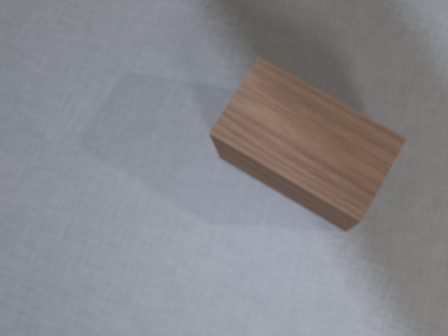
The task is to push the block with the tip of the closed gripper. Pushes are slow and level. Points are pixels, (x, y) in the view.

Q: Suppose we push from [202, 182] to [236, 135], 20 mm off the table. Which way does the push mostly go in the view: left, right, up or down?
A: up

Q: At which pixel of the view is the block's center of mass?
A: [304, 149]

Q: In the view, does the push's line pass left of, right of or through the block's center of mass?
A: Left of it

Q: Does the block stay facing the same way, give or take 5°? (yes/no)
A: no
